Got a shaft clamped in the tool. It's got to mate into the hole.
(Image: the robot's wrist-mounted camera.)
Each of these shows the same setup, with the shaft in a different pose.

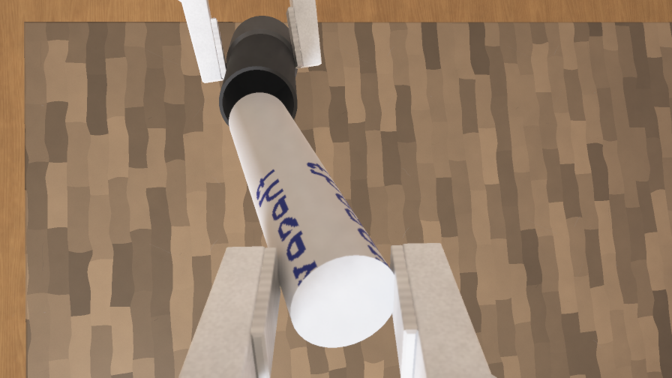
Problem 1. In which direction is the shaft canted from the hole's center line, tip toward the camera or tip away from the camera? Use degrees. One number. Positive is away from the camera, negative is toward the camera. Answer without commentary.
5
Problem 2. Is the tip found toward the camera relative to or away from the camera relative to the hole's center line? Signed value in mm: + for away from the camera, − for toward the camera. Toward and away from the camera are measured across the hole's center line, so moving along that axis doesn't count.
5.0
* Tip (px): (259,121)
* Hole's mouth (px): (258,104)

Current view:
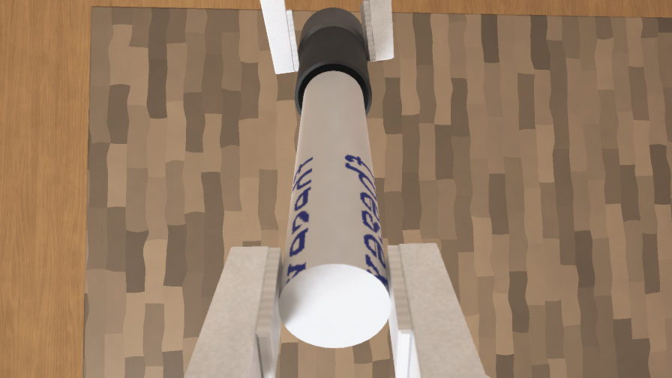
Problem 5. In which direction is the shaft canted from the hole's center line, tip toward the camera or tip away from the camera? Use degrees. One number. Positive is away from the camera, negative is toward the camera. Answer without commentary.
0
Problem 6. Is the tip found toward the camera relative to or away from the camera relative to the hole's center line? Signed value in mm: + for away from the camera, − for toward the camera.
0.0
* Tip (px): (333,99)
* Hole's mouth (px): (333,98)

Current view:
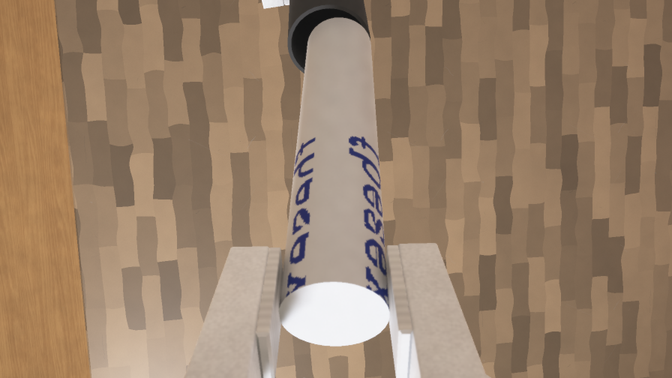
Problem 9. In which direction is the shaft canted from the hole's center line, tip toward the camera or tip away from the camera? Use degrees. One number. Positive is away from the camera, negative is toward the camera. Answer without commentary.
1
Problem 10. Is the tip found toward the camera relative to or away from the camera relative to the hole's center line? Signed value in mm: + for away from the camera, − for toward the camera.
1.0
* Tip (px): (339,47)
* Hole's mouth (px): (329,44)

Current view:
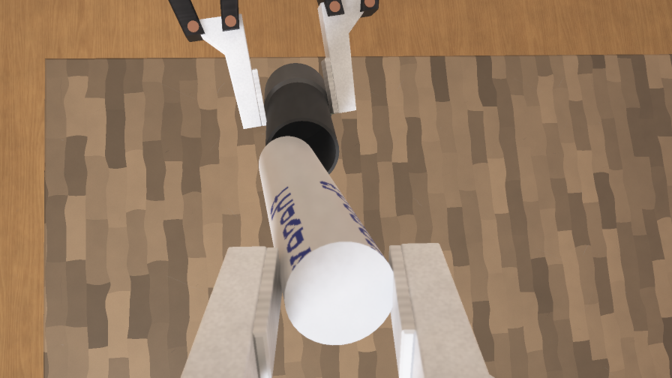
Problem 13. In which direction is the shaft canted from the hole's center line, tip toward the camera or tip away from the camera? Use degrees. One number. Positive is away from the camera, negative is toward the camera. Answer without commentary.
11
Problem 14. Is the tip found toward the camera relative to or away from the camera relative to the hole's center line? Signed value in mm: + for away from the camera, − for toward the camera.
2.6
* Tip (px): (287,164)
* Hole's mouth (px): (302,152)

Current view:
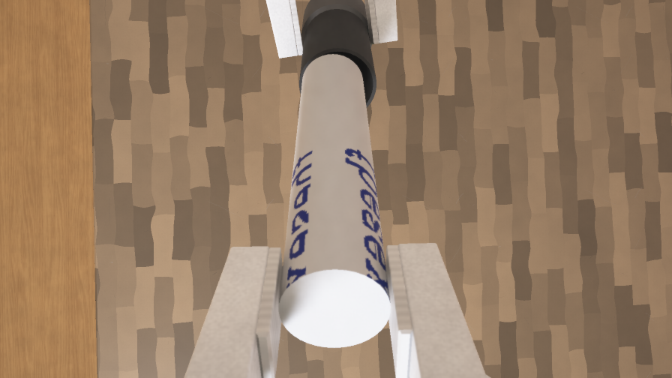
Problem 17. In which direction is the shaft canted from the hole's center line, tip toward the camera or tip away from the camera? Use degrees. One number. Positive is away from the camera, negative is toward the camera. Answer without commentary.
0
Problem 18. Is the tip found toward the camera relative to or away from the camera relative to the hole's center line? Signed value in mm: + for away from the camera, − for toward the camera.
-2.9
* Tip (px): (332,83)
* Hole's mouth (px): (337,85)

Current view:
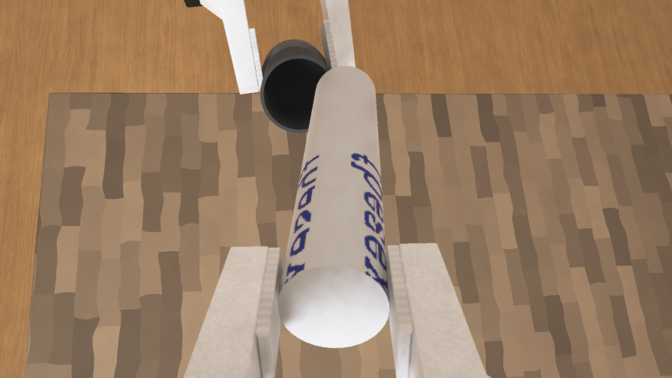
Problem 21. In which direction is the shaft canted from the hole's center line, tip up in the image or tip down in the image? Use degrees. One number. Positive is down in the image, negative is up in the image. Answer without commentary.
-14
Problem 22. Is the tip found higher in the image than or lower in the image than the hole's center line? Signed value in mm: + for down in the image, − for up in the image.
-0.3
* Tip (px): (345,94)
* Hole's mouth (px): (299,94)
